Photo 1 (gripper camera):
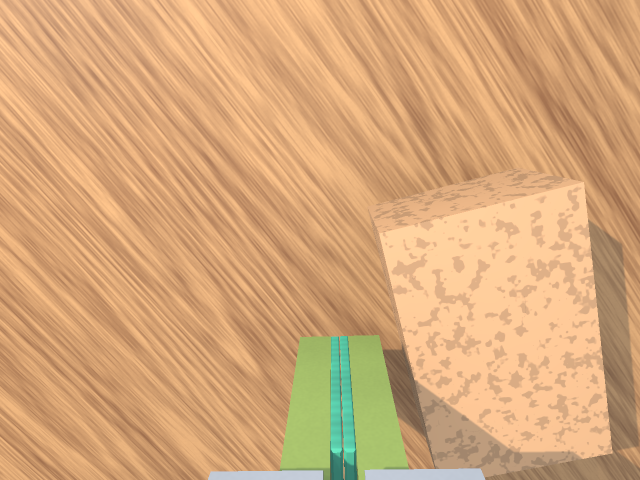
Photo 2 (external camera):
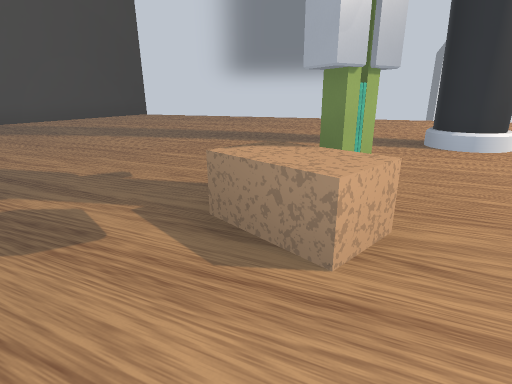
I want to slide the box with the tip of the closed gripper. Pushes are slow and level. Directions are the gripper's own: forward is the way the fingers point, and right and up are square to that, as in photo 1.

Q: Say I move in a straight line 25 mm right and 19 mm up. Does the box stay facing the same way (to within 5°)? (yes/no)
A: no
